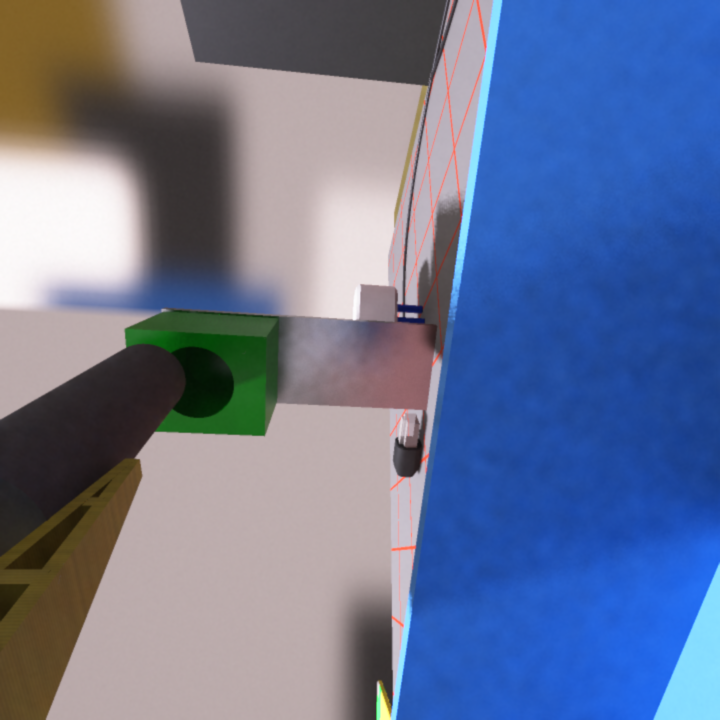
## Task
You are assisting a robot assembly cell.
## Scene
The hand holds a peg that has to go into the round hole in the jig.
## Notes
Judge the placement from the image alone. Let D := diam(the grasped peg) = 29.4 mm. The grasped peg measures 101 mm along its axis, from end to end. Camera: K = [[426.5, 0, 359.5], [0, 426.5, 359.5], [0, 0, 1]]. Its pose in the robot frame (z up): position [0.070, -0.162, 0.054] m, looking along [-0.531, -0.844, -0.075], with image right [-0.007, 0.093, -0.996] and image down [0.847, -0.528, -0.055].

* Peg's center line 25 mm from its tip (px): (123, 400)
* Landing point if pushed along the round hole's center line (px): (149, 377)

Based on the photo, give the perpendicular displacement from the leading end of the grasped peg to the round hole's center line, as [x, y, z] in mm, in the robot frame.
[1.1, -1.2, -18.2]
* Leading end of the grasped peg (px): (146, 379)

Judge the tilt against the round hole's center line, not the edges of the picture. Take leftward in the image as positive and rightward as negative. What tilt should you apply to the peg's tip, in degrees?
-6°

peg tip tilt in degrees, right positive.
-6

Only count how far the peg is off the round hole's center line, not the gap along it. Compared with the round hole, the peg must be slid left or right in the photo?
Right

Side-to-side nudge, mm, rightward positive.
18 mm
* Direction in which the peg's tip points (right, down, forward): [-0.16, -0.24, 0.96]
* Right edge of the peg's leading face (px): (185, 377)

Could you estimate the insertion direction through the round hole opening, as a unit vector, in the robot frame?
[-0.74, -0.67, 0.00]
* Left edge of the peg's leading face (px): (107, 381)

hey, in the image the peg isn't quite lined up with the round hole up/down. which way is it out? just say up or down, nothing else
up

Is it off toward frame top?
Yes

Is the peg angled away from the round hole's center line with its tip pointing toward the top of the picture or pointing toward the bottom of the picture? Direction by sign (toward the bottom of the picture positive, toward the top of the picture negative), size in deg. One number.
+2

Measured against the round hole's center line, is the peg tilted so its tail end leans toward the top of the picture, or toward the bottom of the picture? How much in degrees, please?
2° up
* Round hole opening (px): (195, 383)
